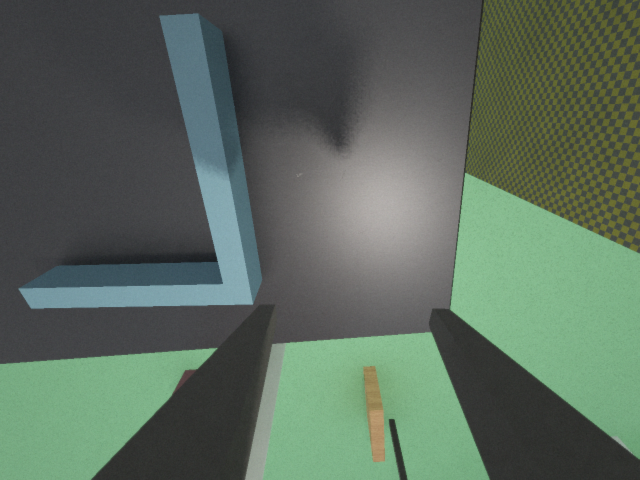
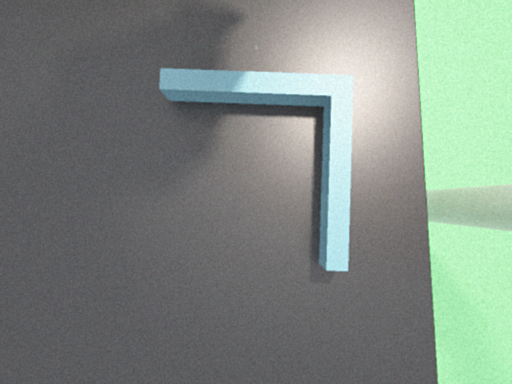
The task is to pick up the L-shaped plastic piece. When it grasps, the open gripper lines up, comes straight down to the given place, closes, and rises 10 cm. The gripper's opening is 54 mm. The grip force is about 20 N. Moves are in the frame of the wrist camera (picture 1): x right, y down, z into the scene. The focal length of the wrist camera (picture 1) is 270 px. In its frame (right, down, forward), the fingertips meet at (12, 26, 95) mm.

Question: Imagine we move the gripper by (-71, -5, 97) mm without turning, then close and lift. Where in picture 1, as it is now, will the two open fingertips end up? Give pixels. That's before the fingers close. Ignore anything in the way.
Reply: (199, 269) and (274, 270)

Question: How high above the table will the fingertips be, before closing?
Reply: 26 mm

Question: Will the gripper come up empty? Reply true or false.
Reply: false

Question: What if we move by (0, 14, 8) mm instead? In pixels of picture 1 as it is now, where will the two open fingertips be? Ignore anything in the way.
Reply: (279, 342) and (421, 345)

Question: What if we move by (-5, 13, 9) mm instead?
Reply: (266, 339) and (406, 343)

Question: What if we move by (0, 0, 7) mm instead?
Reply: (279, 306) and (422, 310)

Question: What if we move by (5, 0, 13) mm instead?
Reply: (294, 302) and (429, 306)
